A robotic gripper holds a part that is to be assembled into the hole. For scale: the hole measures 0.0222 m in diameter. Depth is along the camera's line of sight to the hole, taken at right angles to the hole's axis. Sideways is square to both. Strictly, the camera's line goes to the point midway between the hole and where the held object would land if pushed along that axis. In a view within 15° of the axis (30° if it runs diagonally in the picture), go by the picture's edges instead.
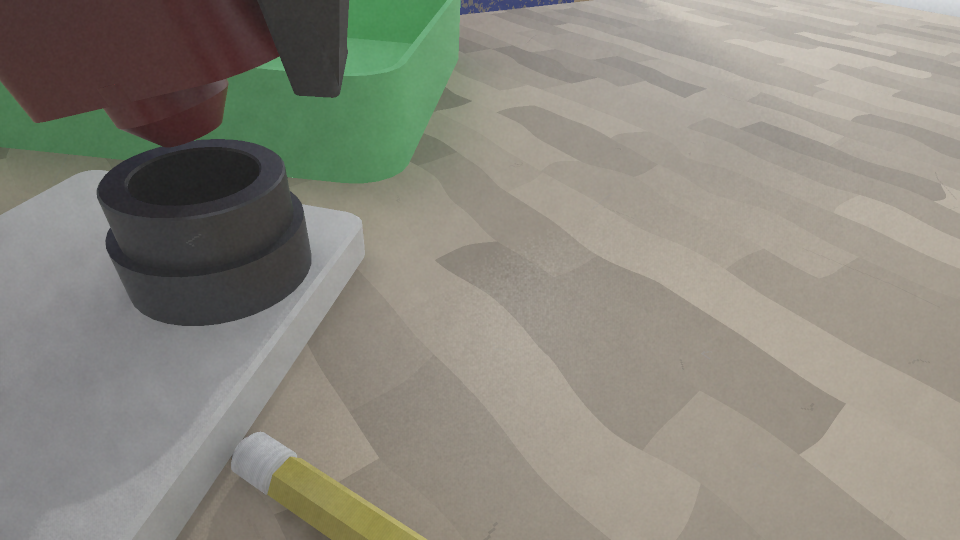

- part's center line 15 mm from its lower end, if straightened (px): (167, 46)
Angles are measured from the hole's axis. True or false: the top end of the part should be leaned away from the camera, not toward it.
False
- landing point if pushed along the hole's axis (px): (202, 166)
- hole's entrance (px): (195, 173)
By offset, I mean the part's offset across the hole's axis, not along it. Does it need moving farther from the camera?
No.
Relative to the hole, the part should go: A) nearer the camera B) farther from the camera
A
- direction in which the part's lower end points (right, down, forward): [0.25, 0.77, 0.59]
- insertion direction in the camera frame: [-0.06, 0.79, 0.61]
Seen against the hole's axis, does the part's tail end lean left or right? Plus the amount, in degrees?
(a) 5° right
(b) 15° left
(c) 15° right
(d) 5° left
b
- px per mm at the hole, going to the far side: 2.4
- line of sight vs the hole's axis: 64°
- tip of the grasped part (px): (192, 132)
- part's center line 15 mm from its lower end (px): (140, 49)
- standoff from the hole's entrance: 6.8 mm
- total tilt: 18°
